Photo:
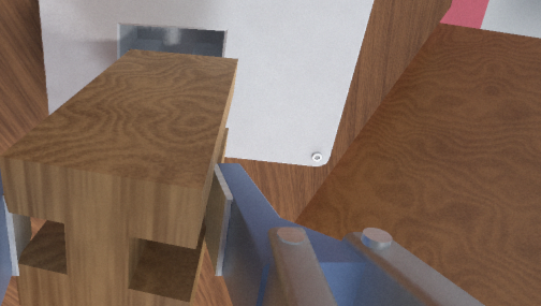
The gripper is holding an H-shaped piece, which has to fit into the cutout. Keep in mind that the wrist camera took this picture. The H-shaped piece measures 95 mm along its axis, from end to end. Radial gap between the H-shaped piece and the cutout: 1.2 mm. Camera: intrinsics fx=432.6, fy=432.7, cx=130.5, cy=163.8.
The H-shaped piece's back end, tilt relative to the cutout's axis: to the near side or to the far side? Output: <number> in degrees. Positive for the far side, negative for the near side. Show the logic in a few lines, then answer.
If it were straight, the H-shaped piece would be seen about 23° from end-on
It's seen about 22° from end-on
Its back end leans 23 - 22 = 1° to the near side, so its tip points to the far side
=> -1

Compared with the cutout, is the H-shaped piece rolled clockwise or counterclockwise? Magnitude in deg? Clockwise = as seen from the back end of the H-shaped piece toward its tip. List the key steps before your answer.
Across its tip, its midline runs from [129, 99] to [231, 111]
Matched to the cutout, that would run from [129, 99] to [231, 111]
So it's rolled about 0°
=> 0°

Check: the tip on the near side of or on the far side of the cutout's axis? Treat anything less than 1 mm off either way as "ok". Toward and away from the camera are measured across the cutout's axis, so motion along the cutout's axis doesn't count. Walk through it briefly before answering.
Tip at [179, 105], cutout at [168, 79]
Gap along the axis ≈ 18.6 mm
Pushed straight in, it lands at [183, 88]
Its miss has a component of 4.1 px to the far side
Scale that way ≈ 2.22 px/mm
Offset = 4.1 / 2.22 = 1.8 mm
=> Far side

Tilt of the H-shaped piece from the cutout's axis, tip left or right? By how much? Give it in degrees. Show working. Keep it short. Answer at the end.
Tip at [179, 105]
50 mm back along its center line: [148, 161]
If it were straight, that would be at [161, 169]
The difference has a component of 14.5 px left
At about 3.36 px/mm, that's 14.5 / 3.36 = 4.3 mm
Its back end leans asin(4.3 / 50) = 5° that way, so its tip points right
=> Right, 5°

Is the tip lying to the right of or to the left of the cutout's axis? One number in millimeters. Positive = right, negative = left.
7.6
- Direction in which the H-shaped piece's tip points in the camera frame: [0.28, -0.45, 0.85]
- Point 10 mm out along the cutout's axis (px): [164, 87]
